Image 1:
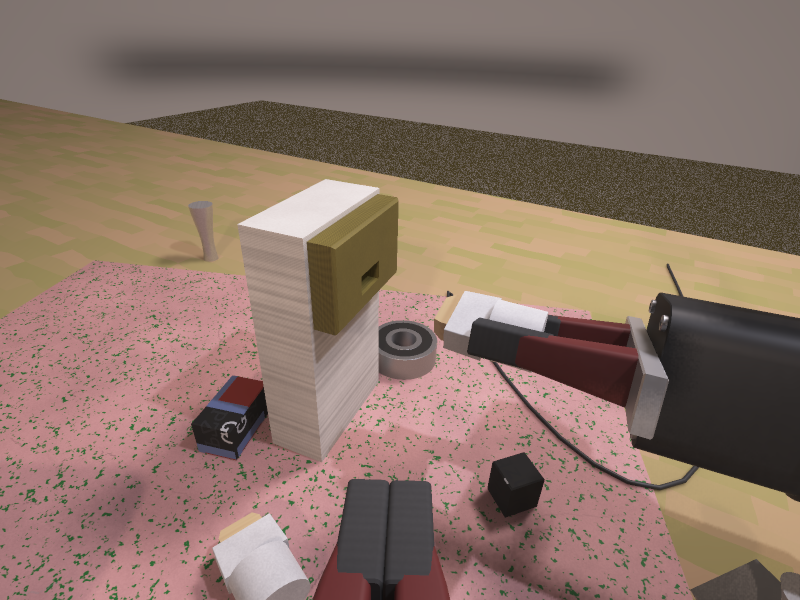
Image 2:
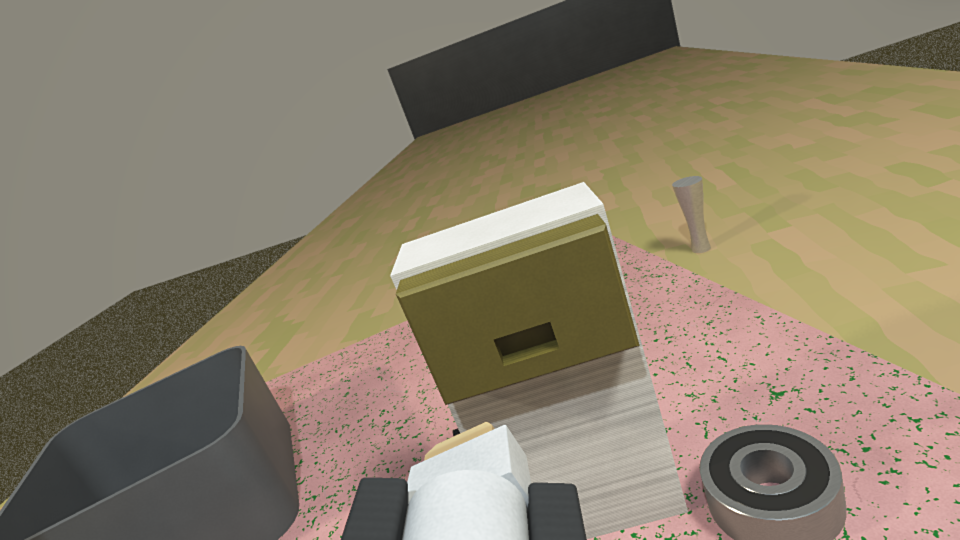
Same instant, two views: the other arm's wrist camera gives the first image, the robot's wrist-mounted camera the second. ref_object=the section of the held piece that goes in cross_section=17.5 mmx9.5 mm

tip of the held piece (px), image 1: [440, 314]
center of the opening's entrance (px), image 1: [370, 277]
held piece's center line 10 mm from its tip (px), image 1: [464, 321]
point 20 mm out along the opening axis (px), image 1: [411, 287]
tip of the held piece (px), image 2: [469, 444]
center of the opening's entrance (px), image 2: [526, 344]
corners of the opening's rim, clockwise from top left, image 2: [493, 339], [550, 321], [559, 348], [503, 366]
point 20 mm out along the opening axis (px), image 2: [533, 381]
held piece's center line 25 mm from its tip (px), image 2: [465, 532]
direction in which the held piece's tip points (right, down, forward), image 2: [0.01, -0.38, 0.92]
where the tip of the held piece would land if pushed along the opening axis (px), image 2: [469, 357]
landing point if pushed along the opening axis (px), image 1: [352, 292]

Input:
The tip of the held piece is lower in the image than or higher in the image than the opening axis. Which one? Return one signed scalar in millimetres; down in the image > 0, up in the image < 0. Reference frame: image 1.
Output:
8.3

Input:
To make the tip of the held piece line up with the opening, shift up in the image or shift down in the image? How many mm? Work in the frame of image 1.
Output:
up, 8.3 mm

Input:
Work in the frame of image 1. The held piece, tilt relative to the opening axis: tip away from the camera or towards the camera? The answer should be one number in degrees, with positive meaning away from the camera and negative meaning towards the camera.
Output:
1

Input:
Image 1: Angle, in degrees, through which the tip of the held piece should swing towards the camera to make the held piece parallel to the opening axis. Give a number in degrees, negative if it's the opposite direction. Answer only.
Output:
1

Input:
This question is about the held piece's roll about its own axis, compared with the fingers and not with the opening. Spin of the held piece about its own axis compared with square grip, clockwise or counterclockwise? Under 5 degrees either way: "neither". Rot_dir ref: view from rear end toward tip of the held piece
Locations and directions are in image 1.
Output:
counterclockwise

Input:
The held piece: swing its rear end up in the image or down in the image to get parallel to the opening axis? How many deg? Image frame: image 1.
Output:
up, 1 degree

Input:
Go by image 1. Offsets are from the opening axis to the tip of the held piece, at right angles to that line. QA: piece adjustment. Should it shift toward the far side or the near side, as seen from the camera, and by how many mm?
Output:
Far side, 15.5 mm

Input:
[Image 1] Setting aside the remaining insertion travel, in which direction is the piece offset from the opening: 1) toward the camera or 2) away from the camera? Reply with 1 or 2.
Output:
1

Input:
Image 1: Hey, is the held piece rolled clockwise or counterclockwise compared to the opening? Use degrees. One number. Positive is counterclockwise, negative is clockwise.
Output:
10

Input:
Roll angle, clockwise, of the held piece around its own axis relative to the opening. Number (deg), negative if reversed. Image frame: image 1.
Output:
-10

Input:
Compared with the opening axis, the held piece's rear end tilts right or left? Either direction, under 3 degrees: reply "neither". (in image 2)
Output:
neither

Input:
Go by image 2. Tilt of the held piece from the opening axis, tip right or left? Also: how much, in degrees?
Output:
right, 1 degree

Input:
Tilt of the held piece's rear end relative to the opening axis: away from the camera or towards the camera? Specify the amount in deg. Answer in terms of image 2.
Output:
away, 1 degree
